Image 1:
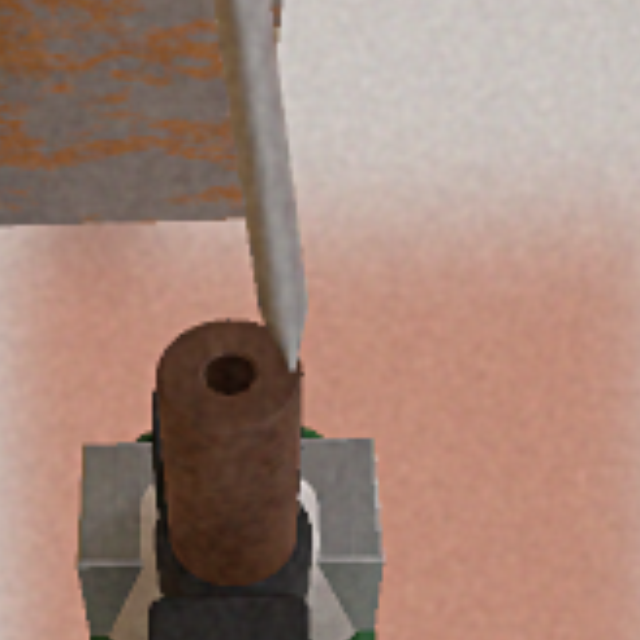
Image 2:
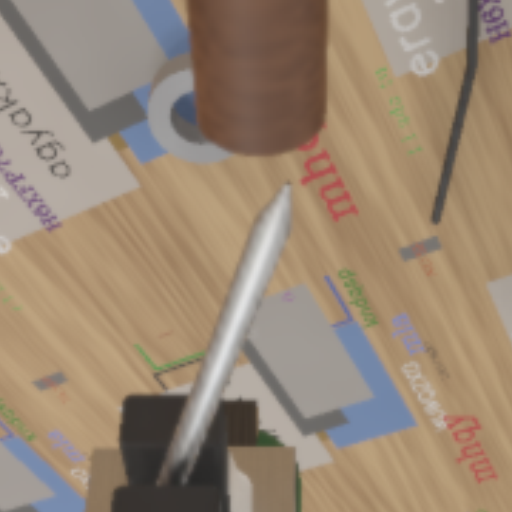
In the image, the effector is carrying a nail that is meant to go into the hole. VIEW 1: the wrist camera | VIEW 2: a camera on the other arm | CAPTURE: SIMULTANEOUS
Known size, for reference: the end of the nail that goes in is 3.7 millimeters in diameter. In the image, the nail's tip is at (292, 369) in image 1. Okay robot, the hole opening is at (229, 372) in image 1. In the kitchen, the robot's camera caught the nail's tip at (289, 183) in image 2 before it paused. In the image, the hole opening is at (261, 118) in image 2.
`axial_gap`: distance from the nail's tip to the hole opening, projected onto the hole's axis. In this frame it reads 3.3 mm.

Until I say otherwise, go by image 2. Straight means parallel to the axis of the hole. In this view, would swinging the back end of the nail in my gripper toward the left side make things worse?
Yes

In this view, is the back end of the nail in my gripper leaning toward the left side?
Yes

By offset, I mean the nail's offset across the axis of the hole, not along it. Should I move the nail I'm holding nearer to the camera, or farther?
I should move it farther.

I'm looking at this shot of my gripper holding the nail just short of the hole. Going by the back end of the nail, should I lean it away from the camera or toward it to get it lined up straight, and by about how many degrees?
Toward the camera, 8°

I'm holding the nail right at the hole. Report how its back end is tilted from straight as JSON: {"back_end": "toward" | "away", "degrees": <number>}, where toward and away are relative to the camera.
{"back_end": "away", "degrees": 8}

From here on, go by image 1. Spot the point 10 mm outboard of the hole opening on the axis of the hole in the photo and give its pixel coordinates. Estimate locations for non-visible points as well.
(227, 288)

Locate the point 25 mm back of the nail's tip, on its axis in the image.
(249, 60)

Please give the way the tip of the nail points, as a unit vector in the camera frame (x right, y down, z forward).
[0.16, 0.77, 0.62]

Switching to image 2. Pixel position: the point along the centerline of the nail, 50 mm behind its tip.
(180, 458)

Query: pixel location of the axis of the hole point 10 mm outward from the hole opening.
(264, 208)

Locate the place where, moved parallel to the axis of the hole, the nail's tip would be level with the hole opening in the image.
(288, 151)

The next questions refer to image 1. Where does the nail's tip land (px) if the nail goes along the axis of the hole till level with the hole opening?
(291, 395)
